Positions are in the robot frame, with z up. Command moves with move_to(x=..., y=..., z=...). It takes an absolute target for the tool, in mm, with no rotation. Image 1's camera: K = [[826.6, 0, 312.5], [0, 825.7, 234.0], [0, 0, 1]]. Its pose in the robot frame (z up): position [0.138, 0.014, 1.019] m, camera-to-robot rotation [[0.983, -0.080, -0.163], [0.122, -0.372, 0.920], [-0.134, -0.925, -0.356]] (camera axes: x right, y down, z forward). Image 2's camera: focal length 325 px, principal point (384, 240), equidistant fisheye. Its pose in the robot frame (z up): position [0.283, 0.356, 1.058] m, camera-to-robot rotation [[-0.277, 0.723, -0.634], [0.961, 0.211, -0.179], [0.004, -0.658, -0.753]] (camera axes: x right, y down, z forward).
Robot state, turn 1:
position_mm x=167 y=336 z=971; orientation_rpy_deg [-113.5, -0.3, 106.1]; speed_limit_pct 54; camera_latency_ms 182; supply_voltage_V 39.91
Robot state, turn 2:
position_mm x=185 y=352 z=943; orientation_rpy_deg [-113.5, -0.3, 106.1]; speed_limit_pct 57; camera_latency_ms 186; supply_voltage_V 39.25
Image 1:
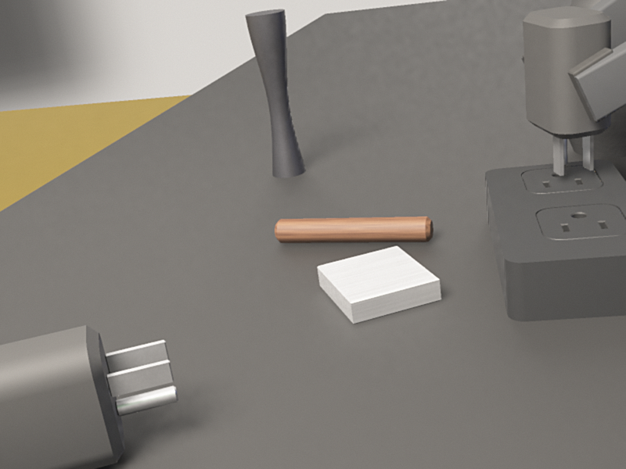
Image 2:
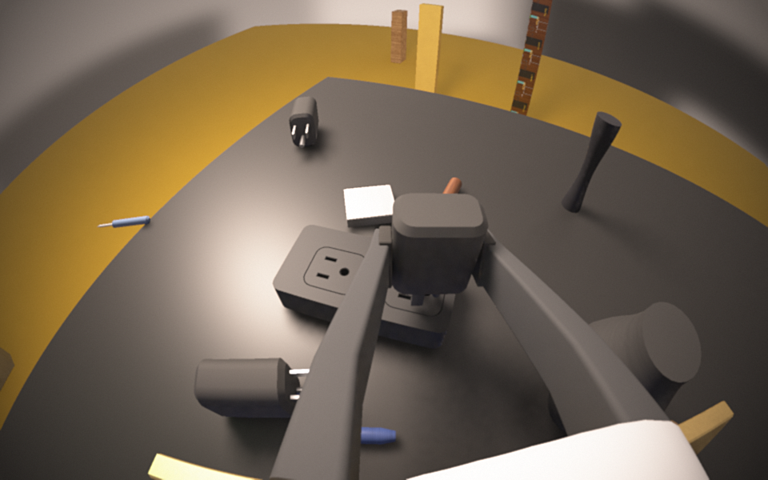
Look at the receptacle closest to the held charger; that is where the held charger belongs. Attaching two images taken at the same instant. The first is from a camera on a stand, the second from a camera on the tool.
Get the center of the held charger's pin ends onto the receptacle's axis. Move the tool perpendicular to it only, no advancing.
move_to(x=181, y=347, z=943)
